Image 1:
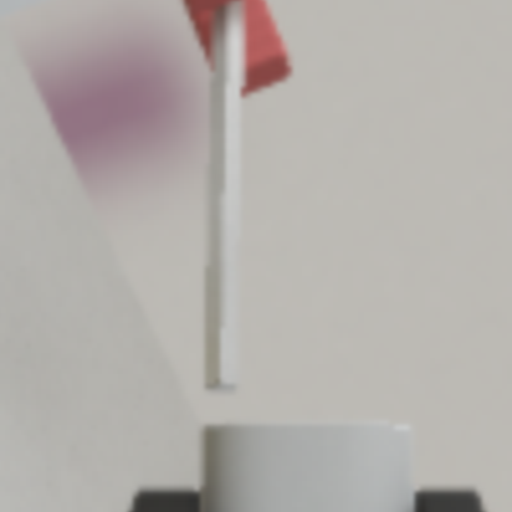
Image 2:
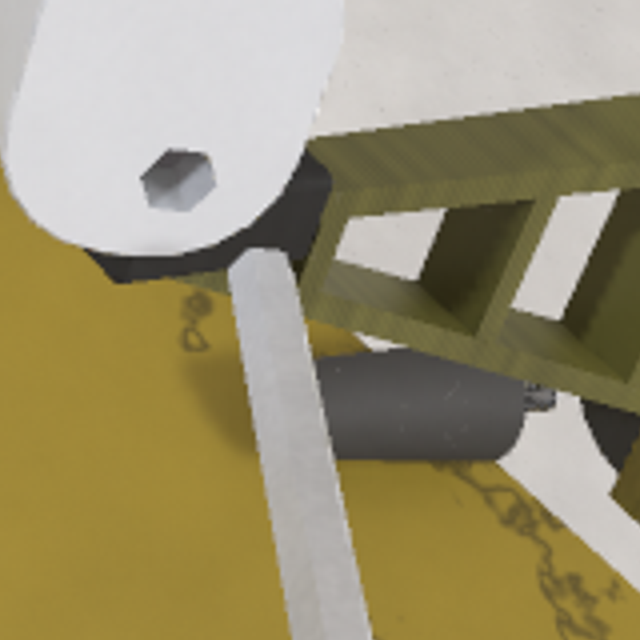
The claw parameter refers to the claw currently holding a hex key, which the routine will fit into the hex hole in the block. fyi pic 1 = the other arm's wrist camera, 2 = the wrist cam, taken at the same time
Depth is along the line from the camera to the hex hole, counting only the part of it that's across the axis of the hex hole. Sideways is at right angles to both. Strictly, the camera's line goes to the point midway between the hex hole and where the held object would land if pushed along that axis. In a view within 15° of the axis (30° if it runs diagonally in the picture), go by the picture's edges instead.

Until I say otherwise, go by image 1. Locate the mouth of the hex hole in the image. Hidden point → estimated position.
(253, 426)
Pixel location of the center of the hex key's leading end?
(220, 388)
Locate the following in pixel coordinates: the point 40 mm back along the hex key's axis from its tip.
(227, 63)
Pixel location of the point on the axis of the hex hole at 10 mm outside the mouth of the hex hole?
(253, 339)
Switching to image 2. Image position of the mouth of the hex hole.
(178, 181)
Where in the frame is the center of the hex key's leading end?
(260, 272)
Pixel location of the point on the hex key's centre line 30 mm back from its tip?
(324, 597)
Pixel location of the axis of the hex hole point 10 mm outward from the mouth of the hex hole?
(214, 274)
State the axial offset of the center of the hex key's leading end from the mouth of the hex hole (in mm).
3.8 mm
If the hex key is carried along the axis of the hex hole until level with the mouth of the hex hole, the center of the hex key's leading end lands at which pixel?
(246, 237)
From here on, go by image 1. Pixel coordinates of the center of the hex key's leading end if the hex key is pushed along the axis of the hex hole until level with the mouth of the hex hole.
(220, 423)
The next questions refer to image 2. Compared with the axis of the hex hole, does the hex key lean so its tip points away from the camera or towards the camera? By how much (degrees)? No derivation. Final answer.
away, 4 degrees
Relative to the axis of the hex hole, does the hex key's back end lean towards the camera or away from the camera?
towards
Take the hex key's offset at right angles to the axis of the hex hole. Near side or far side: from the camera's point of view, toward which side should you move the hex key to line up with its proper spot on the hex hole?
Near side
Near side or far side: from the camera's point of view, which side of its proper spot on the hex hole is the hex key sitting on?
Far side
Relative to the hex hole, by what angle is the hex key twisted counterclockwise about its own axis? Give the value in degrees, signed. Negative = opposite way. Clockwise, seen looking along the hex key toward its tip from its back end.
4
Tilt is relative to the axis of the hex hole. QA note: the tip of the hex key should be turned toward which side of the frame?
Left
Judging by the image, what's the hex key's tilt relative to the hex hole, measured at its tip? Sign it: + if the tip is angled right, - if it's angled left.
6°
